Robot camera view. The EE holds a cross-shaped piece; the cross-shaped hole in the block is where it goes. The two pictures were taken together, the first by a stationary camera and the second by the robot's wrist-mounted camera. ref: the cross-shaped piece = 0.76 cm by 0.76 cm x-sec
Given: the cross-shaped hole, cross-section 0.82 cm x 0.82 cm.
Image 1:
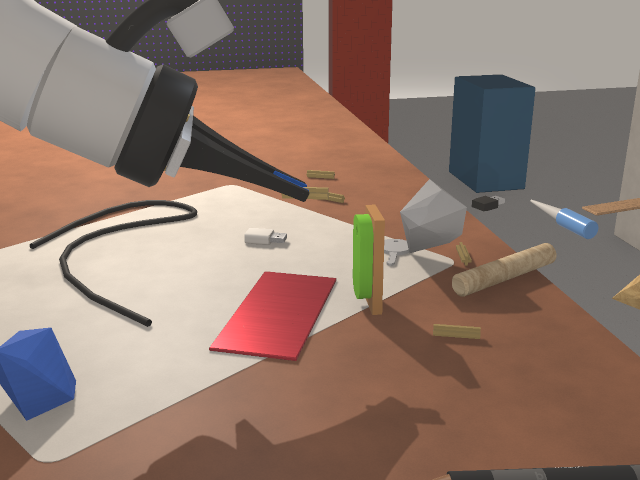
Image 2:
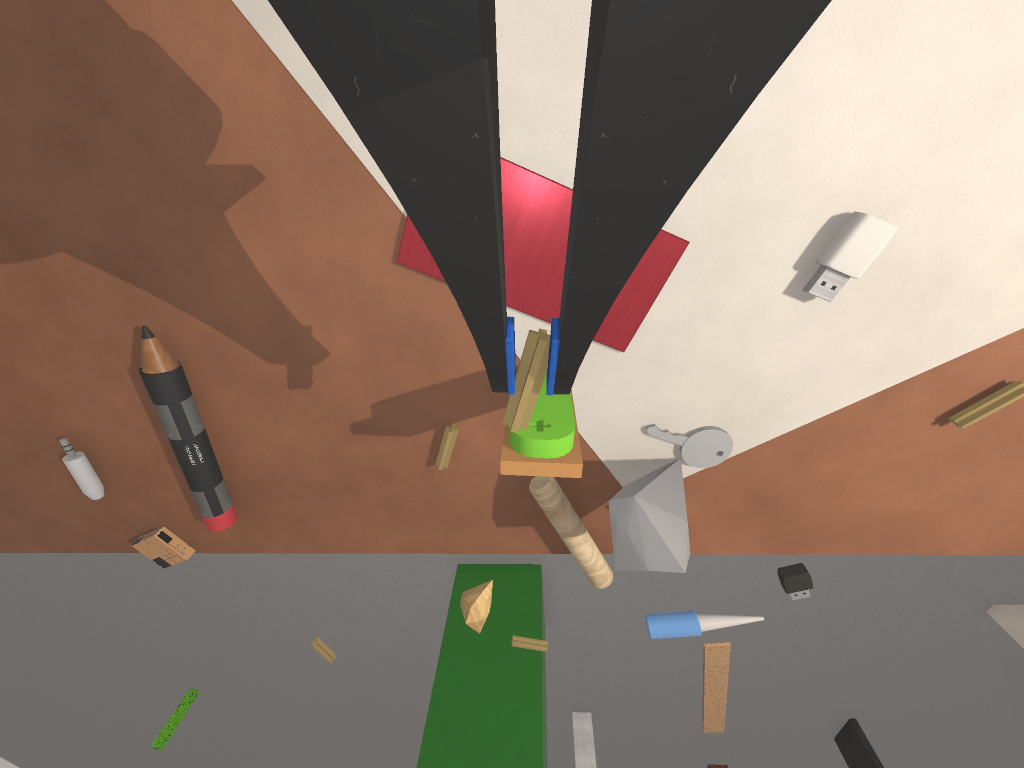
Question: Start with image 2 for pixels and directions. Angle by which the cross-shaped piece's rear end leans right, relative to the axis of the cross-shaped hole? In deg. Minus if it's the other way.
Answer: 14
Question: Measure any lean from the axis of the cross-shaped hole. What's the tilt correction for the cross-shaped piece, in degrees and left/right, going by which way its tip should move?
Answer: 14° right
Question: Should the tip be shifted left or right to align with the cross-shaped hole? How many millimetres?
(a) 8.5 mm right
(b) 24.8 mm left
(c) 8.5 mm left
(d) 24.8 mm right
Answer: a
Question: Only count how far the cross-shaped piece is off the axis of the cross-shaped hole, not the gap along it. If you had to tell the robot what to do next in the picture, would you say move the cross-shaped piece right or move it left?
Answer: I'd say move it right.
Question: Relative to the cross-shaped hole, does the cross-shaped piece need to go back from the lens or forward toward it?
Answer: Back from the lens, 29.9 mm.
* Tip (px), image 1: (328, 193)
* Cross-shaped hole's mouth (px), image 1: (356, 230)
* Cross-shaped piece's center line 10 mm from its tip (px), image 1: (312, 193)
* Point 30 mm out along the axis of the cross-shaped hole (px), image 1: (313, 232)
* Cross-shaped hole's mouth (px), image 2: (539, 425)
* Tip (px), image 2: (514, 424)
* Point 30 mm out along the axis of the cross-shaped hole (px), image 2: (543, 355)
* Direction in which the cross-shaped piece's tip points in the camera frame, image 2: [-0.24, 0.84, 0.49]
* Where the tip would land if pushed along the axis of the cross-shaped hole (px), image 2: (514, 477)
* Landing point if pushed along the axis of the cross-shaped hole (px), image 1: (359, 192)
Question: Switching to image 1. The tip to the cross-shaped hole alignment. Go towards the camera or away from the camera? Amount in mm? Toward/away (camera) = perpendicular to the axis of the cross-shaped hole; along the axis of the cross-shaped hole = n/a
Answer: 18.4 mm away
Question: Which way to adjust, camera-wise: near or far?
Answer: Far.
